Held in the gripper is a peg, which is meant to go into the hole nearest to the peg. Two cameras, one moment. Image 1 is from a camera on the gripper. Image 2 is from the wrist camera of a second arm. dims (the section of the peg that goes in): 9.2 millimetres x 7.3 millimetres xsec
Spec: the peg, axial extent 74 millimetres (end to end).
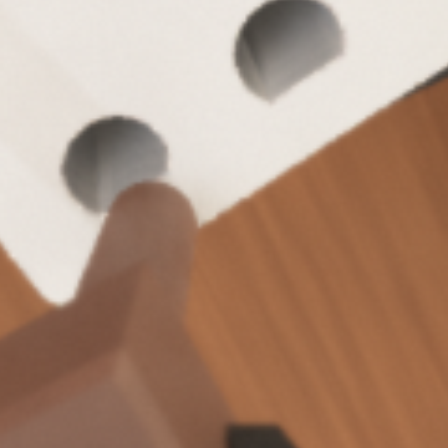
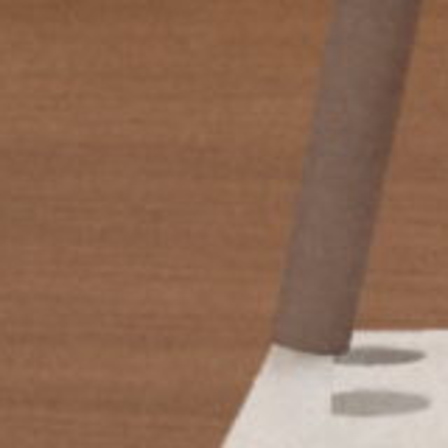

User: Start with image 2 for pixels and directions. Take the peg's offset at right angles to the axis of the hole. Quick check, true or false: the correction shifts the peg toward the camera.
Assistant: True

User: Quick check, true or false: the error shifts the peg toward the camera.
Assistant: False

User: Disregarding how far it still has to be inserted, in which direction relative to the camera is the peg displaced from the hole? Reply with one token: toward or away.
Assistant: away

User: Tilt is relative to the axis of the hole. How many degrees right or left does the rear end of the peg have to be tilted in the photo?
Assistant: 12.8° left.

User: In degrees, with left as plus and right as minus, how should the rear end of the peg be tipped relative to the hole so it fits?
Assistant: +12.8°

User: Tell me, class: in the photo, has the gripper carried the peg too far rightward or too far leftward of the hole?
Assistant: It has carried it too far leftward.

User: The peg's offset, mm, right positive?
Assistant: -6.6 mm
